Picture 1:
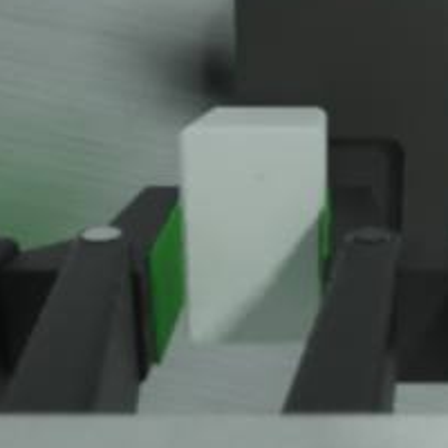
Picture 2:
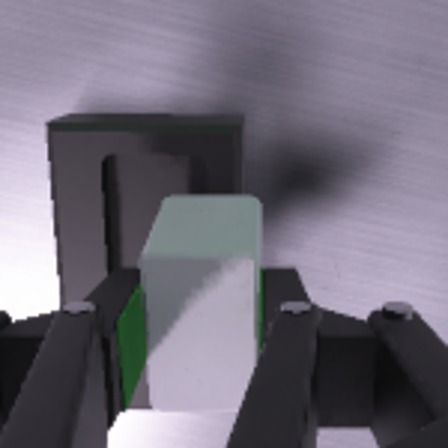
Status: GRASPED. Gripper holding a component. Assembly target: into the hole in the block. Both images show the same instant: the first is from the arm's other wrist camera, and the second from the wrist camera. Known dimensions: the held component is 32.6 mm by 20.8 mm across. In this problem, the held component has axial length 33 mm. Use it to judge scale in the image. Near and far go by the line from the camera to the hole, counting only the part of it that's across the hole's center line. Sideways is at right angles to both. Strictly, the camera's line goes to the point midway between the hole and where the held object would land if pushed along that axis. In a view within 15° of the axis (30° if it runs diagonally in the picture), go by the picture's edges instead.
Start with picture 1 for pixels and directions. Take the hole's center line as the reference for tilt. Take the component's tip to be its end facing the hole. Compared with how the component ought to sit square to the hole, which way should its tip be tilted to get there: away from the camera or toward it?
Toward it

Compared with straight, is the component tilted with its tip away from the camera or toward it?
It's tilted with its tip away from the camera.

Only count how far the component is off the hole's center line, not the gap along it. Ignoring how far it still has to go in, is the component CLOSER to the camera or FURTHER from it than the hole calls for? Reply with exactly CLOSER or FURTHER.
CLOSER

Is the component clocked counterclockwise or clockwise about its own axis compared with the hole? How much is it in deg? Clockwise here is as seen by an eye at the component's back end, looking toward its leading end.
counterclockwise, 0.8°
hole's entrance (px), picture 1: (339, 229)
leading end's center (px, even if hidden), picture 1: (268, 198)
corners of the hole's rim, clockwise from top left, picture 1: (277, 136), (404, 138), (398, 315), (278, 314)
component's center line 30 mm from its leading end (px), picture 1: (254, 234)
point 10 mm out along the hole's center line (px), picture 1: (340, 247)
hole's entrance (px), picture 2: (156, 233)
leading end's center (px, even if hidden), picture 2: (214, 266)
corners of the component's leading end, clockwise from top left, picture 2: (166, 198), (256, 199), (257, 329), (174, 329)
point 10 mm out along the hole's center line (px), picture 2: (149, 244)
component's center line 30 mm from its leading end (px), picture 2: (203, 329)
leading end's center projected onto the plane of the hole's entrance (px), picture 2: (214, 263)
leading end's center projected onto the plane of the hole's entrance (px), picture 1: (269, 193)

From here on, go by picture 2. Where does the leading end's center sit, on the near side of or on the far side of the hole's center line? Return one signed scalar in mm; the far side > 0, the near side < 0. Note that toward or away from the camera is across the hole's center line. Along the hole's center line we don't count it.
+1.2

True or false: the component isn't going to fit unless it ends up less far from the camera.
True
